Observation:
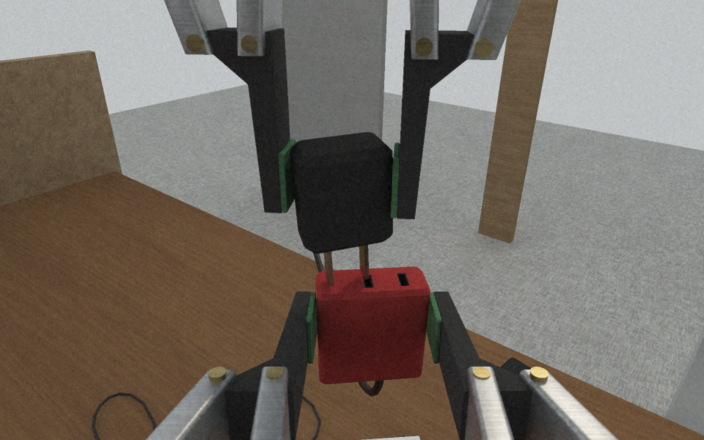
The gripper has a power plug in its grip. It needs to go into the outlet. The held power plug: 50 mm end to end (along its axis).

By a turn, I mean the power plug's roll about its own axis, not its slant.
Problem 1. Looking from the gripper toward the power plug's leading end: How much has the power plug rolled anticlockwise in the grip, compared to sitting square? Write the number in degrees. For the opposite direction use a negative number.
22

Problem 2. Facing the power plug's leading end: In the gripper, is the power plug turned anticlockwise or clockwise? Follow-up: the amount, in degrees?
Clockwise, 22 degrees

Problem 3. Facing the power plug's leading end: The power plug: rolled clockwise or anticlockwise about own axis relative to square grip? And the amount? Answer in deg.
Clockwise, 22 degrees
